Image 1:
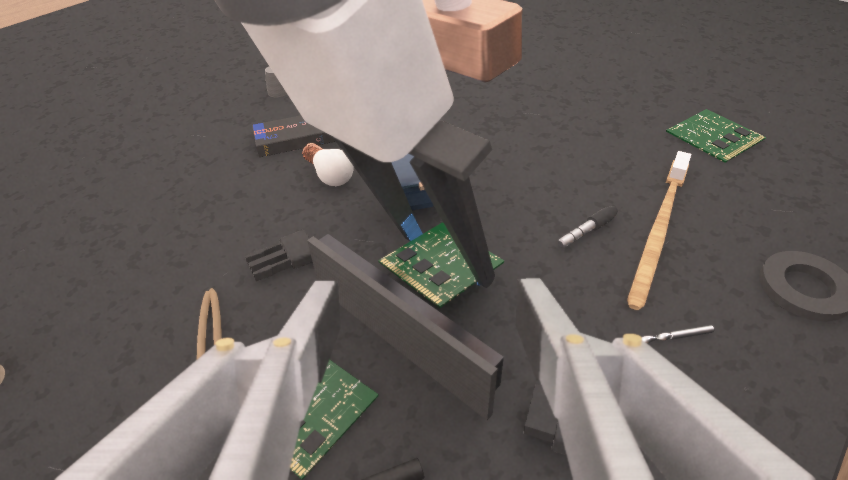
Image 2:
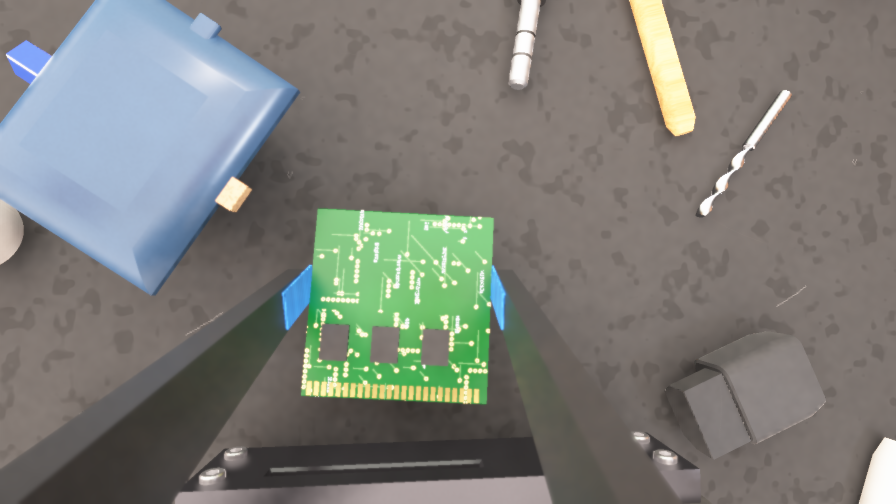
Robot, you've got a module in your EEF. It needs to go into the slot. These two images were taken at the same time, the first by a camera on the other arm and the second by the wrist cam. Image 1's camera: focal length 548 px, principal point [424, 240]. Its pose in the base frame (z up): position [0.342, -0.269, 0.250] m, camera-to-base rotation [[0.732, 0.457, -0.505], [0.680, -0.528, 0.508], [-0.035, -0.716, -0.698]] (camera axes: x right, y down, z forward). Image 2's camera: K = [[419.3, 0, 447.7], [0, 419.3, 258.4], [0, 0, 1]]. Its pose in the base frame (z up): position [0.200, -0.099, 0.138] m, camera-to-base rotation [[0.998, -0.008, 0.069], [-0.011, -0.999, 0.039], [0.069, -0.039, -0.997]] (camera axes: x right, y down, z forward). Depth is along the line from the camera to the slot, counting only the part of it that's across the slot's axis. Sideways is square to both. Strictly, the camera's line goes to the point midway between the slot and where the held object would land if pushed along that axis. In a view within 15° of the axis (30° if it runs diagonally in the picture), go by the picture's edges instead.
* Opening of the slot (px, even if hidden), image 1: [383, 281]
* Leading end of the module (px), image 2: [394, 399]
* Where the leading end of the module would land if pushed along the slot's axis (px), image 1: [389, 297]
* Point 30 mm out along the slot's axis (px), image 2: [376, 347]
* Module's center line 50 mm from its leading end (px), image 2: [405, 222]
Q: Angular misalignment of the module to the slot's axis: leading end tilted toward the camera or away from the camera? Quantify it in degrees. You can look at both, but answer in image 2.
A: Toward, 4°
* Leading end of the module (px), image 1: [407, 283]
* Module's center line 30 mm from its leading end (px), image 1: [445, 258]
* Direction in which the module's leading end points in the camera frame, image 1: [-0.73, 0.44, -0.53]
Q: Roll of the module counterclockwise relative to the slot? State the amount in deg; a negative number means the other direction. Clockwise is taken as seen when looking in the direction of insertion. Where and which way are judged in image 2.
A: -3
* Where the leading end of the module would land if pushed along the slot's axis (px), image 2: [394, 450]
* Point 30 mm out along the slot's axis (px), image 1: [421, 251]
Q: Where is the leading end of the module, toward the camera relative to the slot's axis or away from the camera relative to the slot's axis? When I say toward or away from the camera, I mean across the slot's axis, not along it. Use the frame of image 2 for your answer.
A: Away
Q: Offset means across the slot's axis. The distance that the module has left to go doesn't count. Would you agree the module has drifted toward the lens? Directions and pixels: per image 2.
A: No
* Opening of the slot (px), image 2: [376, 467]
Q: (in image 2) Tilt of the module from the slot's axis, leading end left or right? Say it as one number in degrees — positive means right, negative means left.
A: -4
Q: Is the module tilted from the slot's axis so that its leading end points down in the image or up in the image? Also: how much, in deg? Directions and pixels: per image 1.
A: Up, 6°
